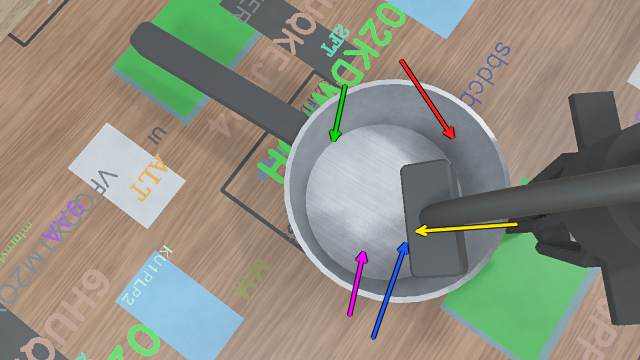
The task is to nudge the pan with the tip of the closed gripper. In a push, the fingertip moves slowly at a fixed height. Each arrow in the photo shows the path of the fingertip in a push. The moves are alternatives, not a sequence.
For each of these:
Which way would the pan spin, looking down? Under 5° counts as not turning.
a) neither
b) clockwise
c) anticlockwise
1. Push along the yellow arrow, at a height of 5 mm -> b
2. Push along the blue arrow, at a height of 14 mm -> c
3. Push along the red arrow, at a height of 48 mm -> b
